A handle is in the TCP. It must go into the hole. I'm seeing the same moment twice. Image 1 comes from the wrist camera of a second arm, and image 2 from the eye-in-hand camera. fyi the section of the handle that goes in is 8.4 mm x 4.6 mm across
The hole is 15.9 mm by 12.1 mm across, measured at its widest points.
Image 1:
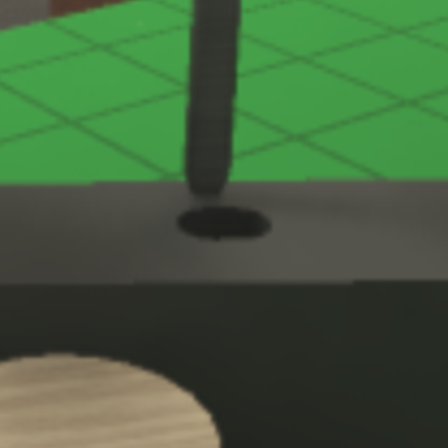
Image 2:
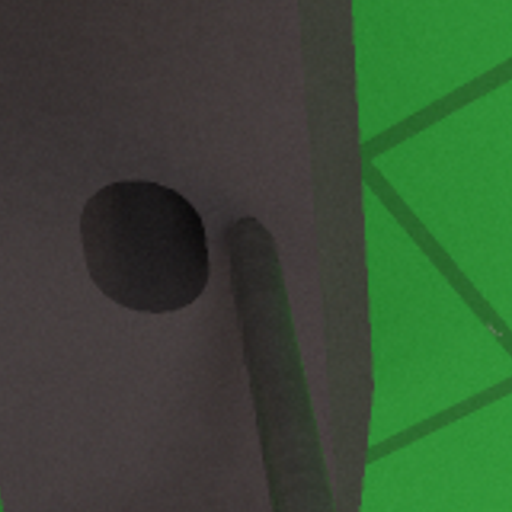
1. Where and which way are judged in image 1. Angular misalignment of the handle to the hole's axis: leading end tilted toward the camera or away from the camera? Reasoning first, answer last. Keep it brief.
If it were straight, the handle would be seen about 64° from end-on
It's seen about 79° from end-on
Its rear end leans 79 - 64 = 15° away from the camera, so its leading end points toward the camera
So: Toward
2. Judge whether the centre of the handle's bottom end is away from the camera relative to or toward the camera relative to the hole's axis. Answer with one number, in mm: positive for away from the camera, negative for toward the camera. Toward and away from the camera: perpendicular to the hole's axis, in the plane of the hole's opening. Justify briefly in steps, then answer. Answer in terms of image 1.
Image 1: leading end at [205, 194], hole at [223, 223]
Image 2: leading end at [247, 237], hole at [145, 248]
Let g be the gap along the axis, d the offset away from image 1's camera, and s the offset to the right in image 1
s ≈ -3.3 mm
In image 1 it looks 4.9 mm out along the axis: 0.89 g + 0.45 d = 4.9
In image 2 it looks 8.8 mm across the axis (right is positive): 0.97 d + 0.22 s = 8.8
Solving: g = 0.5 mm, d = 9.8 mm
So: 9.8
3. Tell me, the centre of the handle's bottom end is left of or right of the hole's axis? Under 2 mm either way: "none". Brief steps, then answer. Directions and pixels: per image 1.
Leading end at [205, 194], hole at [223, 223]
Gap along the axis ≈ 0.5 mm
Pushed straight in, it lands at [205, 196]
Its miss has a component of 19.7 px left
Scale that way ≈ 5.91 px/mm
Offset = 19.7 / 5.91 = 3.3 mm
So: Left
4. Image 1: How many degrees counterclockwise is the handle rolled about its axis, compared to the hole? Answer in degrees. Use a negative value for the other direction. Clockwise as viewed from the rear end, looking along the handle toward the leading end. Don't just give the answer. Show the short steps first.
Across its leading end, its midline runs from [191, 193] to [219, 194]
Matched to the hole, that would run from [191, 193] to [219, 194]
So it's rolled about 0°
So: 0
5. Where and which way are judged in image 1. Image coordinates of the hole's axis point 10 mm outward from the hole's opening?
[227, 169]
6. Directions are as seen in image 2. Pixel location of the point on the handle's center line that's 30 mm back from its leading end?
[291, 453]
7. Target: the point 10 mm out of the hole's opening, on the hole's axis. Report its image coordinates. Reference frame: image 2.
[123, 311]
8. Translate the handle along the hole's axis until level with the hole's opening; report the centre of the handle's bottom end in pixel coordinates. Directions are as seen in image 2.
[248, 234]
